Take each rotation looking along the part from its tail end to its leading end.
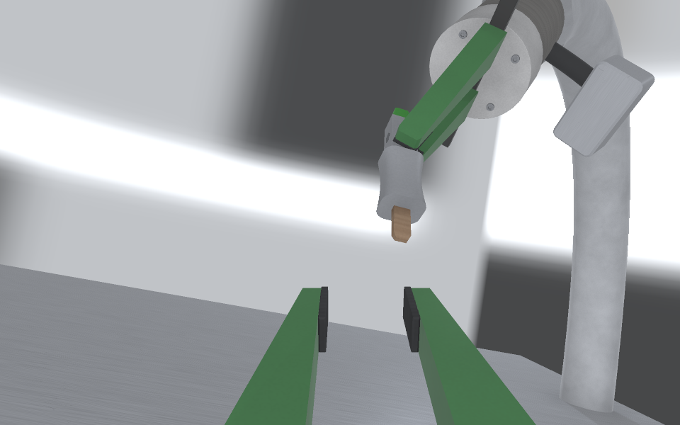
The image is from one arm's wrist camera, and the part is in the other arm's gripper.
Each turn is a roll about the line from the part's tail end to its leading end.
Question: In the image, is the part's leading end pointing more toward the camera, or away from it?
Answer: Toward
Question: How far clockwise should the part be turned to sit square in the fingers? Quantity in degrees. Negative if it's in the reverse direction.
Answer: +5
